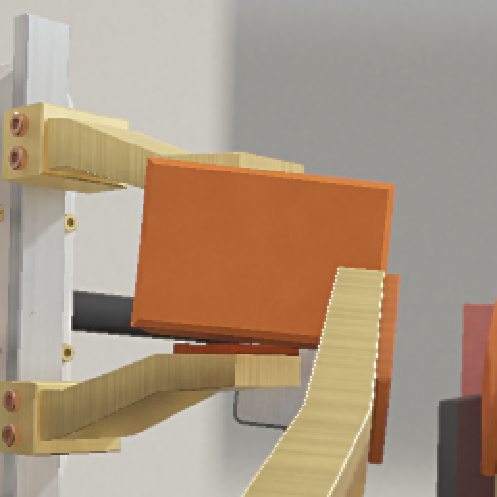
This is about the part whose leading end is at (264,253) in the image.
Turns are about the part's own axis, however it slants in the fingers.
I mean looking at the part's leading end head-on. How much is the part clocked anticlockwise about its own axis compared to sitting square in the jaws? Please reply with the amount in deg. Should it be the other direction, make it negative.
-4
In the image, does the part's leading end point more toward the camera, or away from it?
Toward
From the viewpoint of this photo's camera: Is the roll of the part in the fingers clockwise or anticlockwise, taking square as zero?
Clockwise
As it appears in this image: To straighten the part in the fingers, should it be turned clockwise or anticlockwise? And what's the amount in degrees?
Anticlockwise, 4°
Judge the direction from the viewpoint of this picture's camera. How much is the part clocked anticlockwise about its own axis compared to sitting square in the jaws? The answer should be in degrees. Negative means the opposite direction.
-4
